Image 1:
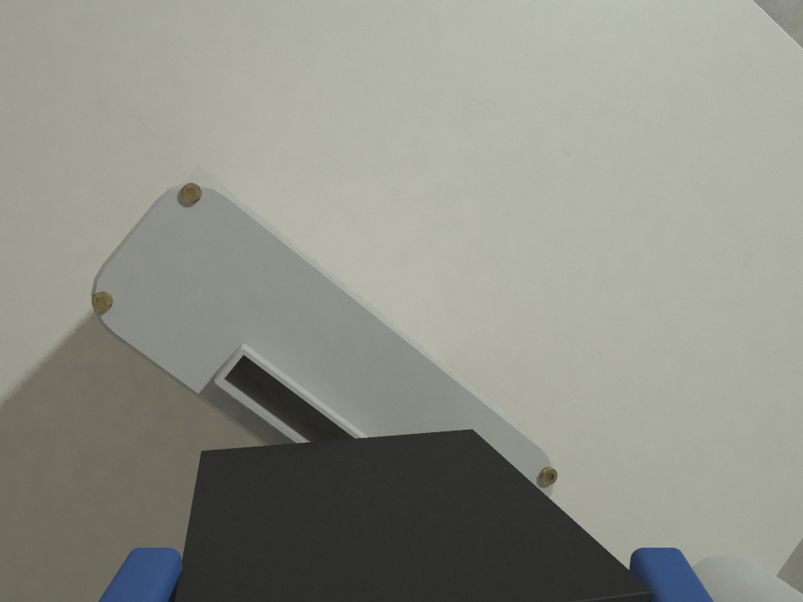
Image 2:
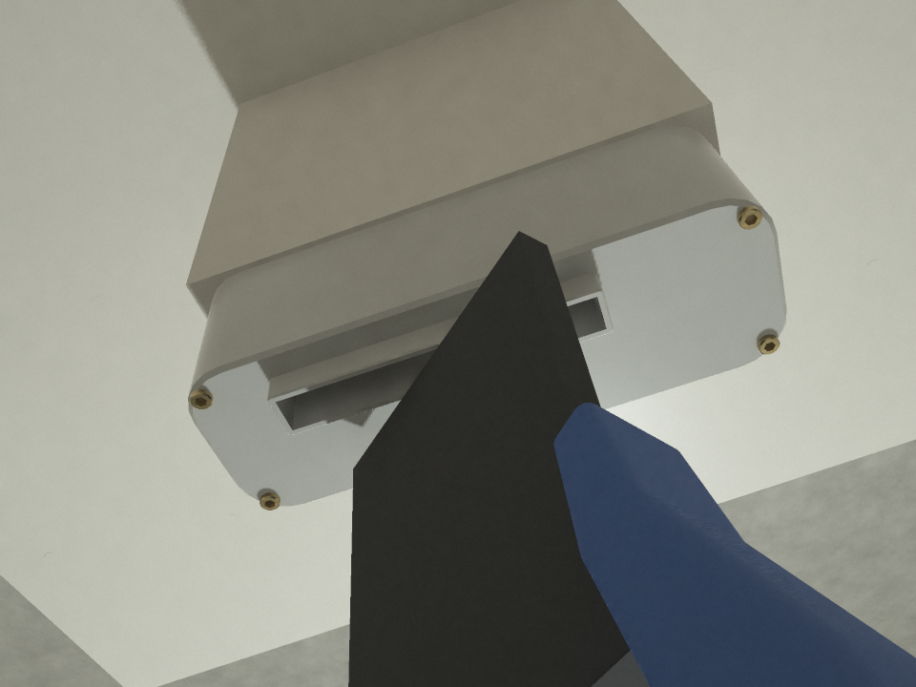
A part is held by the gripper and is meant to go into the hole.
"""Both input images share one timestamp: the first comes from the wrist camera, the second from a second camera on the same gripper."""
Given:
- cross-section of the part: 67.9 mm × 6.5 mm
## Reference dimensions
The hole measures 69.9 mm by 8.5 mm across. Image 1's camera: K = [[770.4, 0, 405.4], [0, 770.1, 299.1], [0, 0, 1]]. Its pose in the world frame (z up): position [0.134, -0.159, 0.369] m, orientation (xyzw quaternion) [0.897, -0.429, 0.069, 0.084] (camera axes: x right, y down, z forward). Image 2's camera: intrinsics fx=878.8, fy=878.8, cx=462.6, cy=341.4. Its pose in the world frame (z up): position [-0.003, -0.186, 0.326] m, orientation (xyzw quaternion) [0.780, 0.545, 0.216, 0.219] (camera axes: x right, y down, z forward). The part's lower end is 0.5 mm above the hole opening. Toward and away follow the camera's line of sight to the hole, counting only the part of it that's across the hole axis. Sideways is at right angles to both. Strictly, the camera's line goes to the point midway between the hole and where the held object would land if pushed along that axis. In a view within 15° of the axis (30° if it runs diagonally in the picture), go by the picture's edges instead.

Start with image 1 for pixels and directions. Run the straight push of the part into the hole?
No. Roll the part 41 degrees clockwise, as seen from its tail end. Then slide it straight in.
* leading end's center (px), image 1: (342, 451)
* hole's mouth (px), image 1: (344, 451)
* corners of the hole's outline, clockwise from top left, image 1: (243, 354), (458, 516), (438, 542), (221, 382)
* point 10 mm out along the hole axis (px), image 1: (349, 463)
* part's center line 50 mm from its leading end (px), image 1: (376, 529)
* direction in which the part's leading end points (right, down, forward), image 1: [-0.21, -0.10, 0.97]
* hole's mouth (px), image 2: (439, 365)
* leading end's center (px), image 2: (442, 365)
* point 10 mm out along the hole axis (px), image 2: (443, 396)
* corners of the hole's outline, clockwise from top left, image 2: (275, 402), (597, 296), (606, 329), (292, 430)
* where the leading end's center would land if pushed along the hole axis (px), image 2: (442, 363)
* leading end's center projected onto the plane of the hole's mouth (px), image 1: (341, 451)
